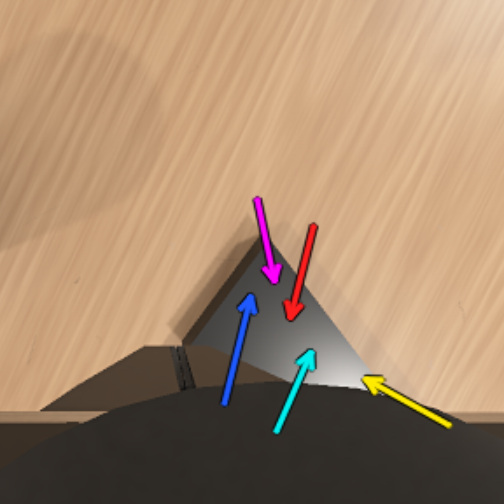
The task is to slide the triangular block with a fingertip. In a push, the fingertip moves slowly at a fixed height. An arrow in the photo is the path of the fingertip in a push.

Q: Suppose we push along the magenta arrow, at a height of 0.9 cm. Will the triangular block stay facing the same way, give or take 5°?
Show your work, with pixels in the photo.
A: The push goes from [257, 199] to [274, 280].
In the photo, it goes mostly down.
The center of mass is at [286, 336].
The push's line passes through the center of mass.
Pushing down, through the center of mass, slides it with almost no turn.
Answer: Yes.
